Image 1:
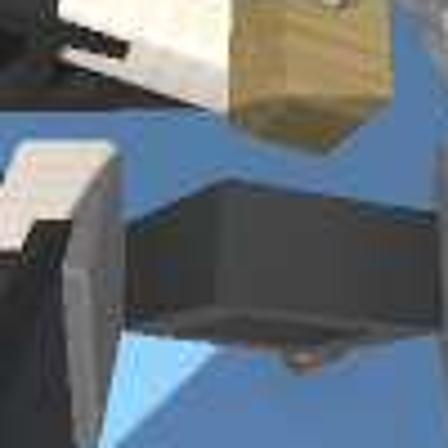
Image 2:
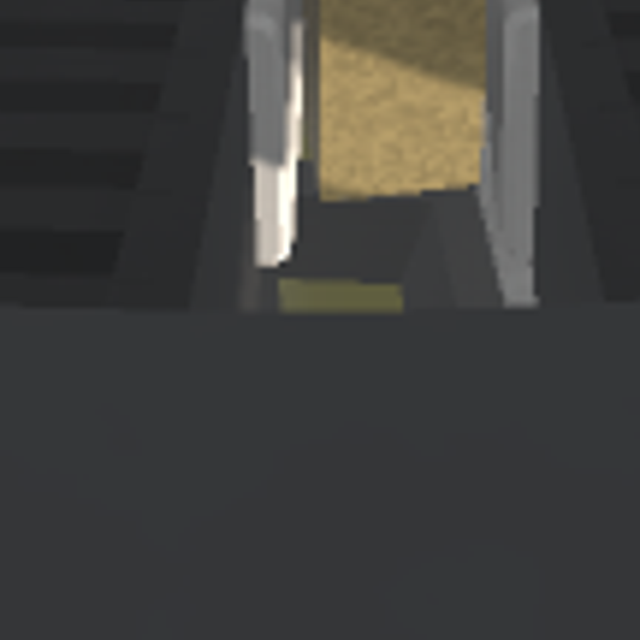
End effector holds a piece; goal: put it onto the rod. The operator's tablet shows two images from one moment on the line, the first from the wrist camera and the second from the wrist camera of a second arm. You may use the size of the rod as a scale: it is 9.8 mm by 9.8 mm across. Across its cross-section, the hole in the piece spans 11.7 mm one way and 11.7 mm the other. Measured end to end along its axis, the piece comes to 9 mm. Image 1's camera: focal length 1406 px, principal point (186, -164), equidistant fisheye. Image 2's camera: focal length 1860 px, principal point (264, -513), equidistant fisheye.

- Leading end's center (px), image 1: (280, 219)
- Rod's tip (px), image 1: (308, 130)
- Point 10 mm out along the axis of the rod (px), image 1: (309, 242)
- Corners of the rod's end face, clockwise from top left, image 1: (254, 138), (293, 102), (363, 122), (322, 157)
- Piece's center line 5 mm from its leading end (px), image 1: (277, 282)
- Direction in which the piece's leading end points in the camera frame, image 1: [0.07, -0.88, 0.48]
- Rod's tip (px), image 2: (386, 160)
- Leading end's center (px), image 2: (362, 263)
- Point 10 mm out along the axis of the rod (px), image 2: (383, 267)
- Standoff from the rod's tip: 7.7 mm
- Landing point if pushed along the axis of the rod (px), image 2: (363, 180)
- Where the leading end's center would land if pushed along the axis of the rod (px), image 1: (280, 135)
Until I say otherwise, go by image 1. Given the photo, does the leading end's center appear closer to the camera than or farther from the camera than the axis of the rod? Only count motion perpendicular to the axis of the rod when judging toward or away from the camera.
Farther
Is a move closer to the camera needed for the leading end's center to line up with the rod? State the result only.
Yes
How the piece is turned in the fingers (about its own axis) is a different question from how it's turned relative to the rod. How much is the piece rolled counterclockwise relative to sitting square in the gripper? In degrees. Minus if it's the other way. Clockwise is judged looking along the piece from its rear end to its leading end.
-28
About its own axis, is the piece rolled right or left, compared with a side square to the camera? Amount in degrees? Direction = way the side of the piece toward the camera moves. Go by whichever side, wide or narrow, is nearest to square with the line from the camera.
27° right
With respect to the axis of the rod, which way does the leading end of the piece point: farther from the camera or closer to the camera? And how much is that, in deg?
14° closer
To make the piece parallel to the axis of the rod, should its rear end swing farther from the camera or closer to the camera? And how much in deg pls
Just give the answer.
14° closer
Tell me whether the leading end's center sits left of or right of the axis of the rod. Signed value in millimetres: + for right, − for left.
-2.2
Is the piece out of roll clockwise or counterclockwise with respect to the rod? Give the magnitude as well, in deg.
1° counterclockwise
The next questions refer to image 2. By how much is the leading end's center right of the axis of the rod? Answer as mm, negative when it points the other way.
-1.4
